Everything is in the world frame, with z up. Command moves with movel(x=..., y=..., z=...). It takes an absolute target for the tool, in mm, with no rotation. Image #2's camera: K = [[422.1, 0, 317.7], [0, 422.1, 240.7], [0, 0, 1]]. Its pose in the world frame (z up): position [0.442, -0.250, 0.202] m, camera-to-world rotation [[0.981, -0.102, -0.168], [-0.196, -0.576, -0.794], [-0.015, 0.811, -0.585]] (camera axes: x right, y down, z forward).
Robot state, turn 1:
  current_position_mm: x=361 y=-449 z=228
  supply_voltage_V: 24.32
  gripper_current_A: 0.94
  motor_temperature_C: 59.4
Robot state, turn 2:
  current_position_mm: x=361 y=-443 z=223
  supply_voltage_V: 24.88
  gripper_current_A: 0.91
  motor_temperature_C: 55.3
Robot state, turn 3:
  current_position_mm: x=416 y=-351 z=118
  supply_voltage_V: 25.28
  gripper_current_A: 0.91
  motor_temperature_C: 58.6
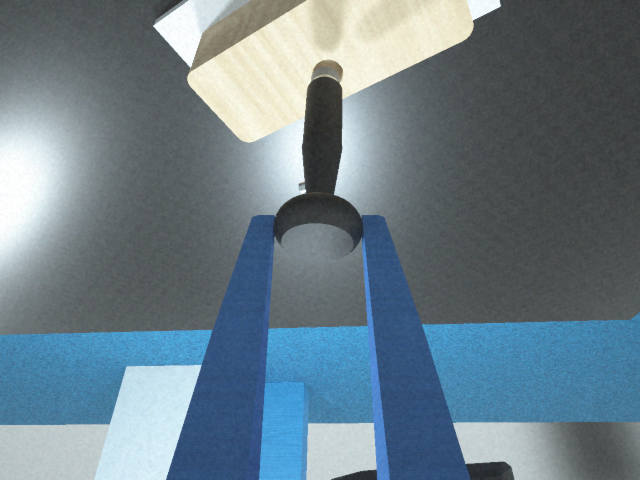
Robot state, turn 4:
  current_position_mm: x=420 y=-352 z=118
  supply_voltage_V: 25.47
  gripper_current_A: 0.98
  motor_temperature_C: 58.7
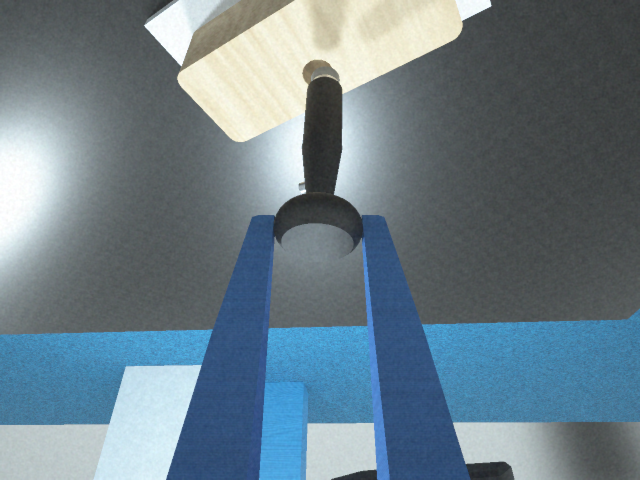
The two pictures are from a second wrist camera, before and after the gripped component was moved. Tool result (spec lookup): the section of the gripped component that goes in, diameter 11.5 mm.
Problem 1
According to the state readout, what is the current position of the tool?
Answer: x=420 y=-352 z=118
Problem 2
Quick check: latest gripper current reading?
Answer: 0.98 A
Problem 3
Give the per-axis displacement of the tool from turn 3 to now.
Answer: x=4 y=-1 z=0
